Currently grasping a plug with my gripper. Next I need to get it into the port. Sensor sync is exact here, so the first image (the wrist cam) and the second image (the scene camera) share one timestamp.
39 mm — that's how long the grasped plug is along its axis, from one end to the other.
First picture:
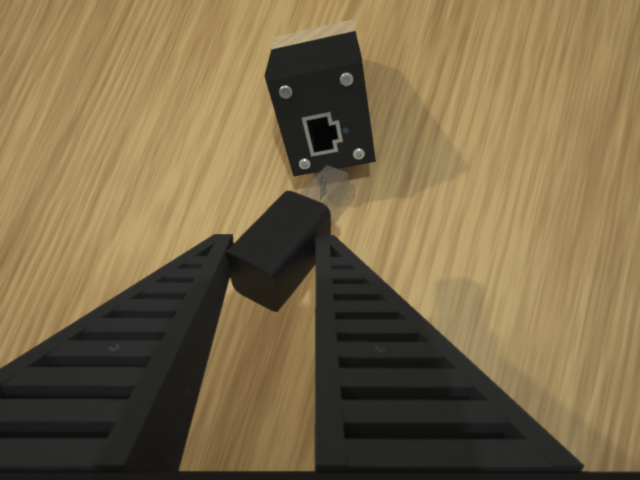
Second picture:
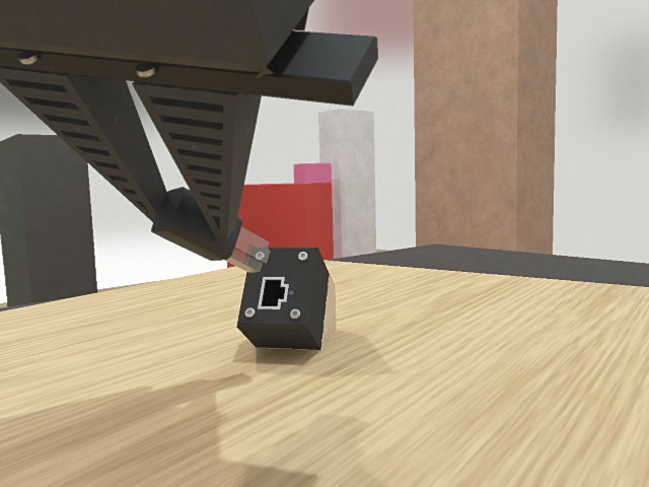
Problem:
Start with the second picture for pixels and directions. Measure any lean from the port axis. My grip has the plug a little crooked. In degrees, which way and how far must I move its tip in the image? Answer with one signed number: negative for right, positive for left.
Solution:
32°

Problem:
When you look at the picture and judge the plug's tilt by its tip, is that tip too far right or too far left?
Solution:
The tip is too far right.

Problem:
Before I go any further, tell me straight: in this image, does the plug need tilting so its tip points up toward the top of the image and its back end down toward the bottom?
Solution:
Yes

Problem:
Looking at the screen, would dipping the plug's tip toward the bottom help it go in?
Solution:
No

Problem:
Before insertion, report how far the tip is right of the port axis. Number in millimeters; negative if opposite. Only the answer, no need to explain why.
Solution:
4.6

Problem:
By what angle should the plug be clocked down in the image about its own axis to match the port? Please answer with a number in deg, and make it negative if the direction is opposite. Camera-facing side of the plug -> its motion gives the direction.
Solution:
-12

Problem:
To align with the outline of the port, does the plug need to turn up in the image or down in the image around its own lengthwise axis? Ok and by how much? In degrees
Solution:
12° up
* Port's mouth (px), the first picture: [320, 135]
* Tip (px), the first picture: [337, 185]
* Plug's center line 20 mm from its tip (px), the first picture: [298, 230]
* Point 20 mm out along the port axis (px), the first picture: [320, 166]
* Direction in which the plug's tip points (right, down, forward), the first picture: [0.51, -0.64, 0.57]
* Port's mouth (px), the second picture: [271, 292]
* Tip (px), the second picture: [259, 257]
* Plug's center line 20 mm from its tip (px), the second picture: [215, 234]
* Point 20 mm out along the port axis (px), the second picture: [256, 271]
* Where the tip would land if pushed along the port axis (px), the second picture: [282, 293]
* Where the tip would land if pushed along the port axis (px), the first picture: [334, 132]

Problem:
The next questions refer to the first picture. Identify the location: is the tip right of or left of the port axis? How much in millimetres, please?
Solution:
4.6 mm right
